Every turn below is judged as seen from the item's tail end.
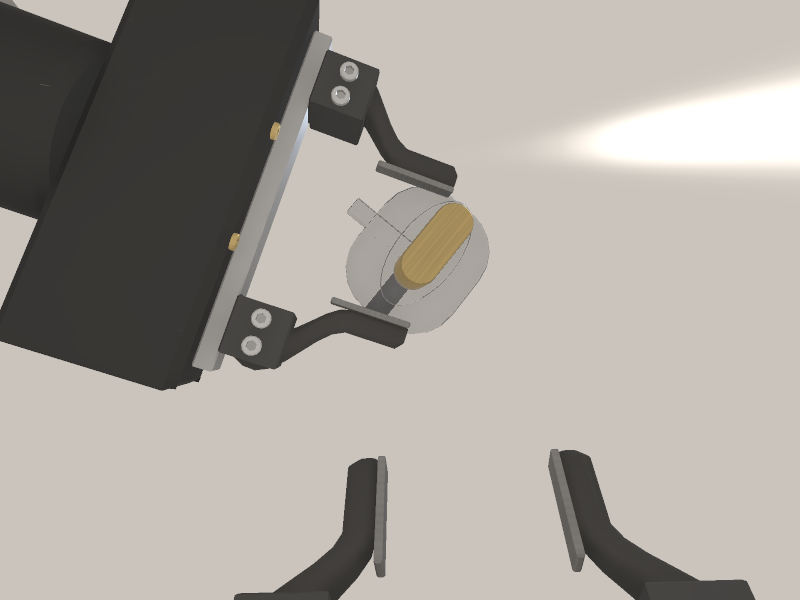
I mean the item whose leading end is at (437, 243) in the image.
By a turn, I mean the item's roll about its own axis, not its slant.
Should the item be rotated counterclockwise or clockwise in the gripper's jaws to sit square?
clockwise

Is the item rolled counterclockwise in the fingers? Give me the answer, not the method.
yes
